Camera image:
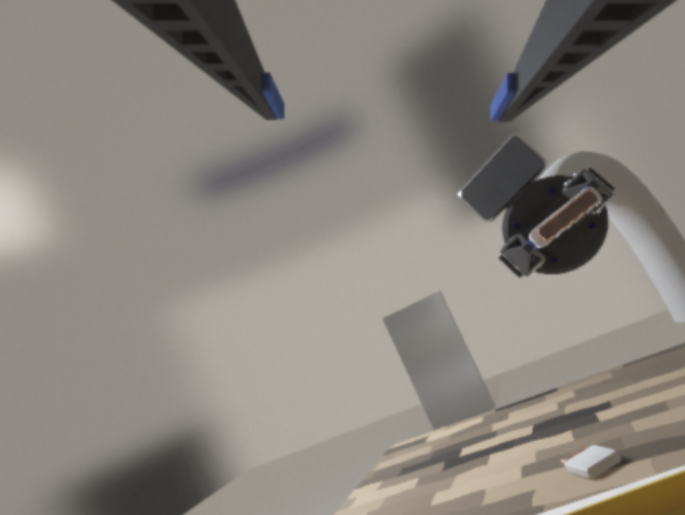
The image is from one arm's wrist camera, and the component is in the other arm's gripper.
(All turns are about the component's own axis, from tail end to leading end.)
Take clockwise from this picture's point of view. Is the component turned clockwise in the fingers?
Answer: yes

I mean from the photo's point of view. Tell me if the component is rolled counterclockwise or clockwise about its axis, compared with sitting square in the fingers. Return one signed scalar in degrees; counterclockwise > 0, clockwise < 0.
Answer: -6

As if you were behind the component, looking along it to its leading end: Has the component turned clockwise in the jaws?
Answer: no
